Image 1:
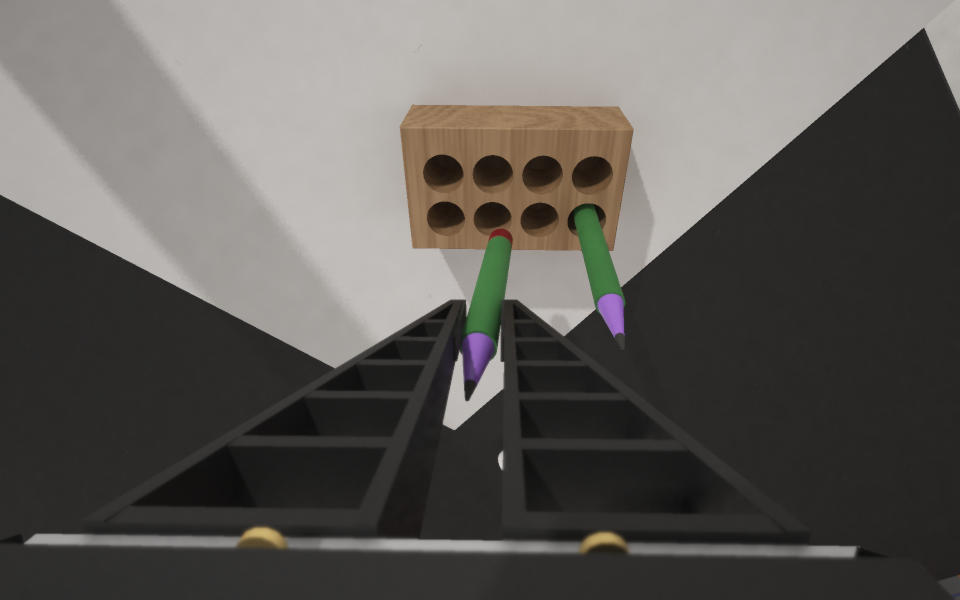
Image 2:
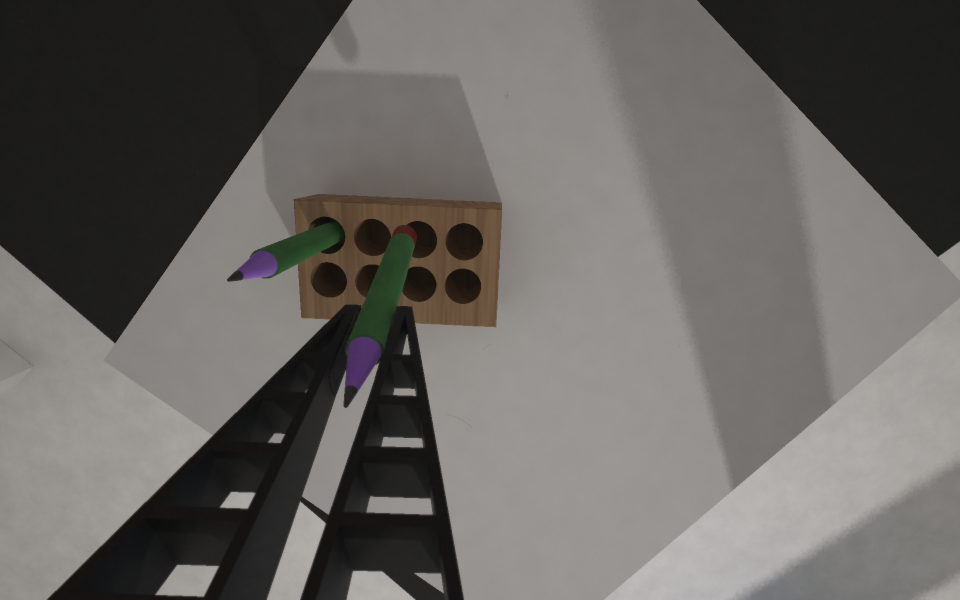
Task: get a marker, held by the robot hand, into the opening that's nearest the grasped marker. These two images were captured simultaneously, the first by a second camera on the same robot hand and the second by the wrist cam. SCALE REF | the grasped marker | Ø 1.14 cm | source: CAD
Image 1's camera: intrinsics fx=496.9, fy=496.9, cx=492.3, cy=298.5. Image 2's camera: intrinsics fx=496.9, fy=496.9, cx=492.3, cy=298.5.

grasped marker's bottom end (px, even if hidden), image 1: [501, 239]
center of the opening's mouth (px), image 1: [492, 219]
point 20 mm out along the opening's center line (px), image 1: [491, 239]
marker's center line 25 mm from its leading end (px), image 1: [497, 257]
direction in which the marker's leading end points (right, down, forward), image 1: [0.08, -0.42, 0.90]
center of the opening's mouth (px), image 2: [418, 239]
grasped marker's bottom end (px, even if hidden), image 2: [405, 235]
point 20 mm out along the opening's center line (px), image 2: [411, 246]
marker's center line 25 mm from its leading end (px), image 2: [398, 255]
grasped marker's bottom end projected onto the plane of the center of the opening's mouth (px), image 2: [409, 231]
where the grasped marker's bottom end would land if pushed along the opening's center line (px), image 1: [501, 226]
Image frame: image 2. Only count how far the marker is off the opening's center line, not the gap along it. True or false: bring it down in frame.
True
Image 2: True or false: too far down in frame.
False
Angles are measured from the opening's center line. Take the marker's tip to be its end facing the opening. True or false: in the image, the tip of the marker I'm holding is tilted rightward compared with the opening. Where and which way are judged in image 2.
False
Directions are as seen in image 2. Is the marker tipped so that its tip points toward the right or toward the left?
Its tip points toward the left.
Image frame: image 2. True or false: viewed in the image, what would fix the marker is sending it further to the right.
True
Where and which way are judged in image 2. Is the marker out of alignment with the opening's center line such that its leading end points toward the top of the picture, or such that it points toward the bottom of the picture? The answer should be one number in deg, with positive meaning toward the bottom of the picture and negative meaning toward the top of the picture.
-11
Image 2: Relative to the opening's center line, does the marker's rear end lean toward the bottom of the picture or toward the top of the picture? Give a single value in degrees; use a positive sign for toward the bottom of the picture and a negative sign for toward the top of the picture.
11
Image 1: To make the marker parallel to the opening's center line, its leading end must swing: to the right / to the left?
left
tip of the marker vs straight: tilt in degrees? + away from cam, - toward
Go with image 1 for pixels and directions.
+11°
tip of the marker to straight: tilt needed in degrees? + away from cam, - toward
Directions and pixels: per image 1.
-11°
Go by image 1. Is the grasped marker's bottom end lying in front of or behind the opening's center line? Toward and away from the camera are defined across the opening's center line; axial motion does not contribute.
behind
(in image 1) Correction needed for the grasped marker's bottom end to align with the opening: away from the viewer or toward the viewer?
toward
